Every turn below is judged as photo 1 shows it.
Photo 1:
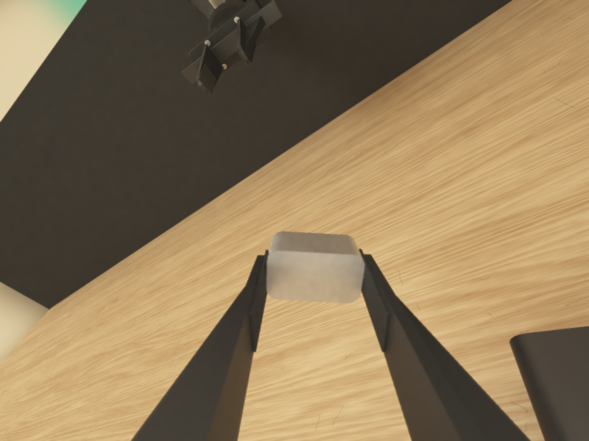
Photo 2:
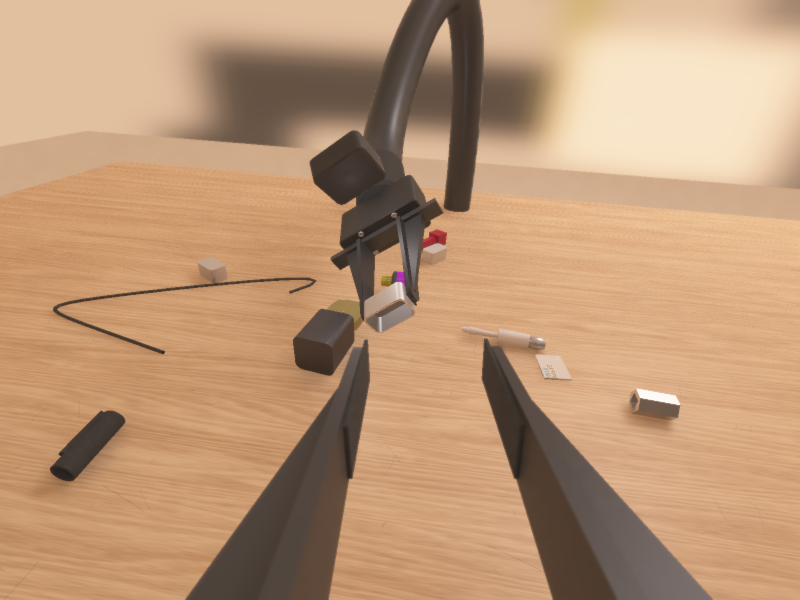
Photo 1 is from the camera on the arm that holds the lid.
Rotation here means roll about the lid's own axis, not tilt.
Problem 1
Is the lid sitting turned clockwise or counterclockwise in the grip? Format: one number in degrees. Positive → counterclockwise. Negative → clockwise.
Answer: -4.1
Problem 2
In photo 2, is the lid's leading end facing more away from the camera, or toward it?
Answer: Toward
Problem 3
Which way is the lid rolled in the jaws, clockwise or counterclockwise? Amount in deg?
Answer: 4.1 deg clockwise
